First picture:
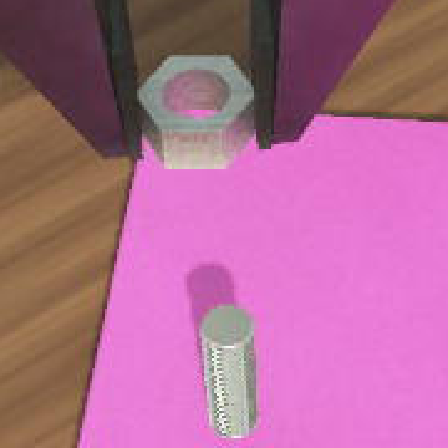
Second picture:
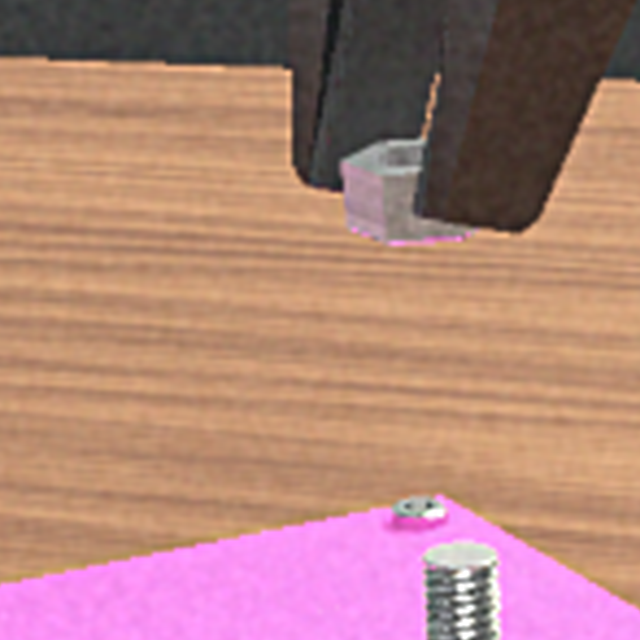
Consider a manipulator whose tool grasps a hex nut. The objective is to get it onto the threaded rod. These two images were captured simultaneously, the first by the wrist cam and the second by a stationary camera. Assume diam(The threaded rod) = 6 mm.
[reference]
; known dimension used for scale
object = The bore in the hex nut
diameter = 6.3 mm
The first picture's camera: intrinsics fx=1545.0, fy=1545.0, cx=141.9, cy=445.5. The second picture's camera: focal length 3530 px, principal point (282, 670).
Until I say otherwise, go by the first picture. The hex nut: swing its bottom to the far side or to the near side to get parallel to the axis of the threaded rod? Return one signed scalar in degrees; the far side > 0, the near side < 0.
2
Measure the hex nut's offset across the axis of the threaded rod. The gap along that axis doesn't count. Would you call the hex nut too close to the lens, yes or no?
No
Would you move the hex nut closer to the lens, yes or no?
Yes
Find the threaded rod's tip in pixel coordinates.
(227, 325)
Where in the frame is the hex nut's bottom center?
(199, 133)
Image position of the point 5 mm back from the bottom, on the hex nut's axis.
(195, 94)
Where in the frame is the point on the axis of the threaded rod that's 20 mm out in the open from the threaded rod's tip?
(219, 203)
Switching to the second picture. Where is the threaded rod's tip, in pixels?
(460, 554)
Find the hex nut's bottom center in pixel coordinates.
(423, 225)
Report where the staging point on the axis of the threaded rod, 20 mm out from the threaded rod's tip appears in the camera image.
(452, 295)
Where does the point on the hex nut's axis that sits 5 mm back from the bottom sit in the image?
(419, 157)
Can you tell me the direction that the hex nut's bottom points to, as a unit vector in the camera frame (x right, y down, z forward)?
[0.07, 0.92, 0.38]
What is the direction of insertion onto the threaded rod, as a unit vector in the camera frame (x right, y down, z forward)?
[0.05, 0.93, 0.36]
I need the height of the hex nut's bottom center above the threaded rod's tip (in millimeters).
26.1
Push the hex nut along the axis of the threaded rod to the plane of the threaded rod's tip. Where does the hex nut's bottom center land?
(434, 569)
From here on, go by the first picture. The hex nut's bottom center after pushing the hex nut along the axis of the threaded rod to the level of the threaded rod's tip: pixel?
(212, 299)
